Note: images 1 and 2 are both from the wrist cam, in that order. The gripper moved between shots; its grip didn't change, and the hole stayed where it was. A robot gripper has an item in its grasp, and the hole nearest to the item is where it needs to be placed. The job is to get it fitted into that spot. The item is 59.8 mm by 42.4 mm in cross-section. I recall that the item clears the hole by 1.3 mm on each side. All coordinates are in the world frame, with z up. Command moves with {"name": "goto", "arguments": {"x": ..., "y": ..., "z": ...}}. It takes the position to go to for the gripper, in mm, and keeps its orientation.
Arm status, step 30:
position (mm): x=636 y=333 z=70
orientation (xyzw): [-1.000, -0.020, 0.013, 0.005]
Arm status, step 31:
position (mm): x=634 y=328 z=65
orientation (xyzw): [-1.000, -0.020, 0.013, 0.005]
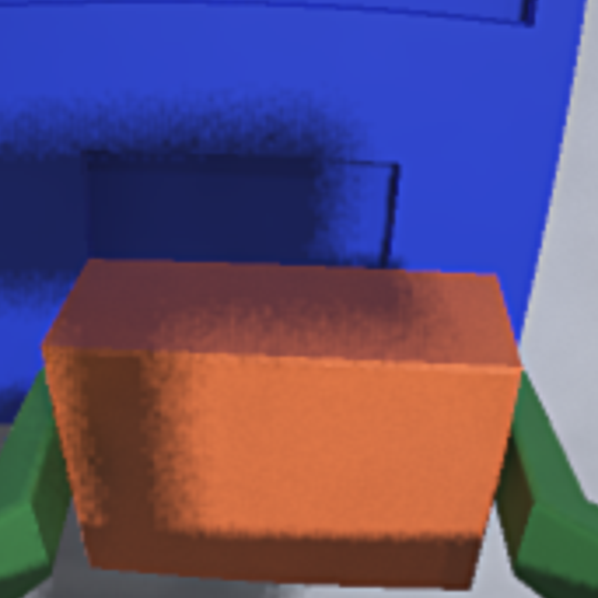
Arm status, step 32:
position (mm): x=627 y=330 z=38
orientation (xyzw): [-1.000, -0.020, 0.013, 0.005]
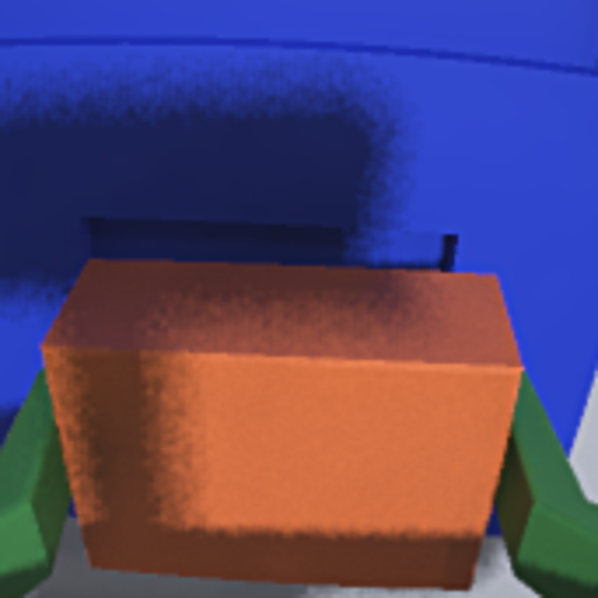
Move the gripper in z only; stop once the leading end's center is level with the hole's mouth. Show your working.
Now at x=627 y=330 z=38
Move by x=0 y=0 z=-16
x: 627 + 0 = 627
y: 330 + 0 = 330
z: 38 - 16 = 22
Answer: {"name": "goto", "arguments": {"x": 627, "y": 330, "z": 22}}
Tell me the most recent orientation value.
[-1.000, -0.020, 0.013, 0.005]
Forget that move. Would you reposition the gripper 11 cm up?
{"name": "goto", "arguments": {"x": 627, "y": 330, "z": 148}}
